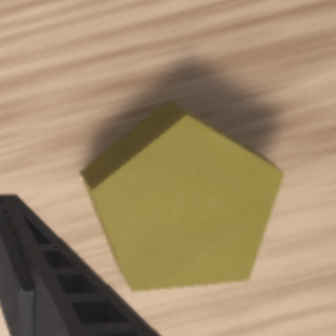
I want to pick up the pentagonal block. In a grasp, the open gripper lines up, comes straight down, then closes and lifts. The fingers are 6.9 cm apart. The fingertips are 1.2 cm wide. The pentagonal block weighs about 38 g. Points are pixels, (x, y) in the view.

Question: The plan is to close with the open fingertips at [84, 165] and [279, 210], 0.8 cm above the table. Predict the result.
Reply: It's held firmly, and lifts cleanly.
